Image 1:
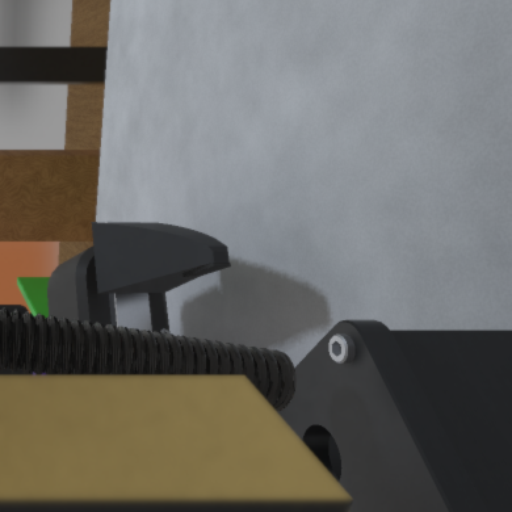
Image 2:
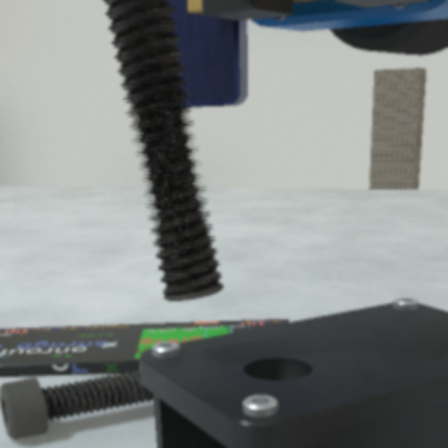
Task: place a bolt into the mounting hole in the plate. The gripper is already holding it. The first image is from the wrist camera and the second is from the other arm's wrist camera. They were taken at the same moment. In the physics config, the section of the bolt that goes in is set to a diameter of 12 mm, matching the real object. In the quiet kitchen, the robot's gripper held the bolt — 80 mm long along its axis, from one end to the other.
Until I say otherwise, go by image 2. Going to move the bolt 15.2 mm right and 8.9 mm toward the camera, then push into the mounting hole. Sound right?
Not yet. Tilt the bolt's back end 8° right and 3° toward the camera, pivoting on its leading end. Then make that move, and push it straight in.
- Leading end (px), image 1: [278, 381]
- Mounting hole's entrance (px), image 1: [320, 457]
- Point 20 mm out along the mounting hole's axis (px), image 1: [220, 457]
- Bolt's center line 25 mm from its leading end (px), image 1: [149, 361]
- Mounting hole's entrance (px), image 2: [277, 368]
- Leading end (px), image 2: [194, 294]
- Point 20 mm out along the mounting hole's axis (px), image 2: [277, 259]
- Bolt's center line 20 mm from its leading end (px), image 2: [173, 185]
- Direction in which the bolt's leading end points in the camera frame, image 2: [0.18, 0.93, 0.31]
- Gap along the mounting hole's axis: 12.2 mm
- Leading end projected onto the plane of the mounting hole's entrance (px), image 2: [197, 355]
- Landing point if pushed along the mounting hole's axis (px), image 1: [342, 381]
